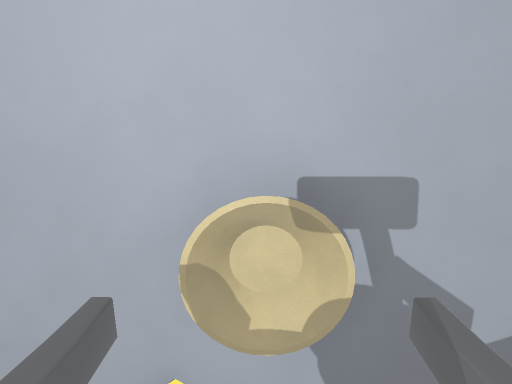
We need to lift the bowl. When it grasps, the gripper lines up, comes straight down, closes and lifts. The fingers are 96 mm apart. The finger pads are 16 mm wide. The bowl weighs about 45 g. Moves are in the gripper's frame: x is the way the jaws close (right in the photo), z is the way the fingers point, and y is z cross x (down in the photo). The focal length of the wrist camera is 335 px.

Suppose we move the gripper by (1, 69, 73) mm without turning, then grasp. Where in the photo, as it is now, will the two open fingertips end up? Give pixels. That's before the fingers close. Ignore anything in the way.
(181, 345) and (345, 346)

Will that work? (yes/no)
no

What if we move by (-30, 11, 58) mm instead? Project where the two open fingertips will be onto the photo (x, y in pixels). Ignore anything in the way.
(108, 267) and (298, 267)

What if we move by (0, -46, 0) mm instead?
(96, 181) and (427, 179)

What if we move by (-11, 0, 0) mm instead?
(80, 317) and (375, 318)
